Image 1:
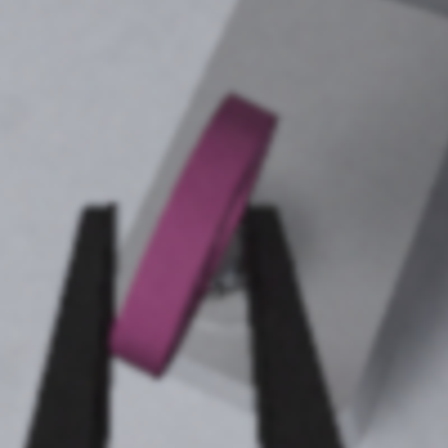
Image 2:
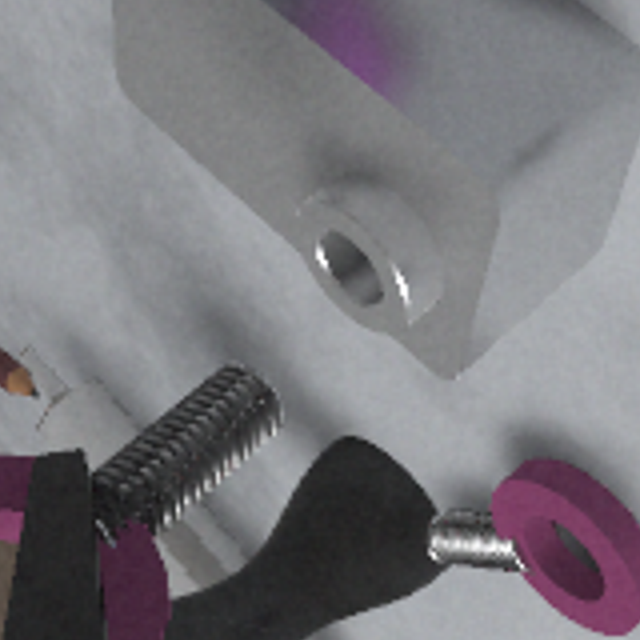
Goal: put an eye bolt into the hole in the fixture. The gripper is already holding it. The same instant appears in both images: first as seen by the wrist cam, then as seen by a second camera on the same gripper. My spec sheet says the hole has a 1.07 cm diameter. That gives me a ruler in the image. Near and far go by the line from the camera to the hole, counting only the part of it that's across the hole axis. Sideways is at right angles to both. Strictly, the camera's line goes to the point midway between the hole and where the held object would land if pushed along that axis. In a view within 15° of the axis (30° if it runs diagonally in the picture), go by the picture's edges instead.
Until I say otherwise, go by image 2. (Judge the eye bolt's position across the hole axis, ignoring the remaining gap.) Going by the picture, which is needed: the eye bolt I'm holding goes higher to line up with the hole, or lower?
higher
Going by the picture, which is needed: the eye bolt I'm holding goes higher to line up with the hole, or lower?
higher
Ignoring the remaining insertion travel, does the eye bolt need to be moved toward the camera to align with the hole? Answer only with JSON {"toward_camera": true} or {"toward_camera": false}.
{"toward_camera": false}
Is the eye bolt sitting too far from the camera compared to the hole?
No
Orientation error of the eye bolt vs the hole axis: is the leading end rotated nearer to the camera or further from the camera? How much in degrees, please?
Further, 13 deg
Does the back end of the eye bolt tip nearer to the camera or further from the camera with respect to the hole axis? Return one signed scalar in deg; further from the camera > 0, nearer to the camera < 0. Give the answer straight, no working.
-13
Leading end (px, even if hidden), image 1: (206, 265)
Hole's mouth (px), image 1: (225, 257)
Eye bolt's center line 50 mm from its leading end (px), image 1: (193, 220)
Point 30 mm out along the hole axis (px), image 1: (191, 192)
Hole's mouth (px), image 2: (349, 269)
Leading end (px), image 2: (251, 397)
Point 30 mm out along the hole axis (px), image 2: (160, 414)
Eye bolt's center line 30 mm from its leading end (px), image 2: (65, 552)
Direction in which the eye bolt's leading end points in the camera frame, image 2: [0.72, -0.43, 0.55]
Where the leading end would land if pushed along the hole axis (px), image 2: (391, 286)
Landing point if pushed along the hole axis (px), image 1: (230, 308)
